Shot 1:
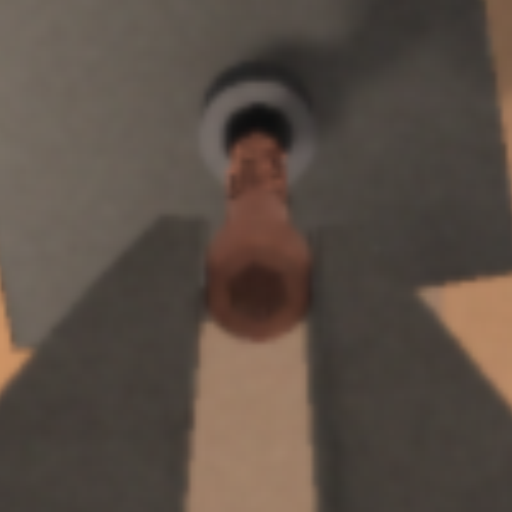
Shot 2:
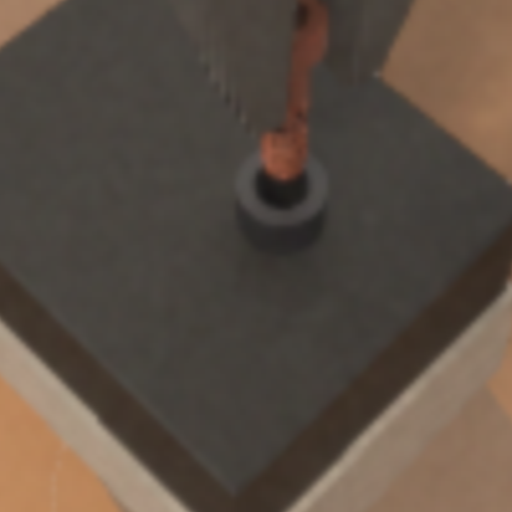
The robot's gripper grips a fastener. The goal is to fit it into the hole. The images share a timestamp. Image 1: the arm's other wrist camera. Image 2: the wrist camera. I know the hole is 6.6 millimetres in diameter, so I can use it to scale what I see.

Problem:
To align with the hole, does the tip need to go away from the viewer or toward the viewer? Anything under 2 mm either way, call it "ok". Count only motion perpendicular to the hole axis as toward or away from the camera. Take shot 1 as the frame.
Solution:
ok
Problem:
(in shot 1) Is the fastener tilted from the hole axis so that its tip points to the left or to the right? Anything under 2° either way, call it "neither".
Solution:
neither
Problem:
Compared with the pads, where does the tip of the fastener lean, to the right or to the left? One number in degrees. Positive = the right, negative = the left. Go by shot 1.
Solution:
0
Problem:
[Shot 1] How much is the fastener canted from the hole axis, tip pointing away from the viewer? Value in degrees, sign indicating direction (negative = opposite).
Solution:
0
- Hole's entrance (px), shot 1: (257, 137)
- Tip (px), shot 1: (257, 162)
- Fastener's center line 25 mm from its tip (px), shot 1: (257, 273)
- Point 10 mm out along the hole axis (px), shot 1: (257, 173)
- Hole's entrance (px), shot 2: (281, 184)
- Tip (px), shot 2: (284, 159)
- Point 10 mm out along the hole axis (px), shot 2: (283, 140)
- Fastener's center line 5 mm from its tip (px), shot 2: (284, 137)
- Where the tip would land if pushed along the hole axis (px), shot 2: (283, 186)
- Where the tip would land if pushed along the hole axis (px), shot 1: (257, 140)
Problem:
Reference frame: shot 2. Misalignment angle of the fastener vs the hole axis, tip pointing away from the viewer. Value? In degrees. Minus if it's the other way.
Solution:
0
